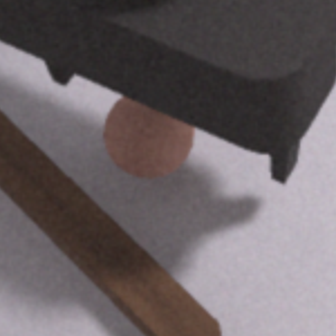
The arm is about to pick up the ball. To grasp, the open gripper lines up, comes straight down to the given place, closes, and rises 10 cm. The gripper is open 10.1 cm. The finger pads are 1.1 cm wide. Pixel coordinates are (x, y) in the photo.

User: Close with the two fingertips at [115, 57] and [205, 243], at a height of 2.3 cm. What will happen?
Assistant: It's held firmly, and lifts cleanly.
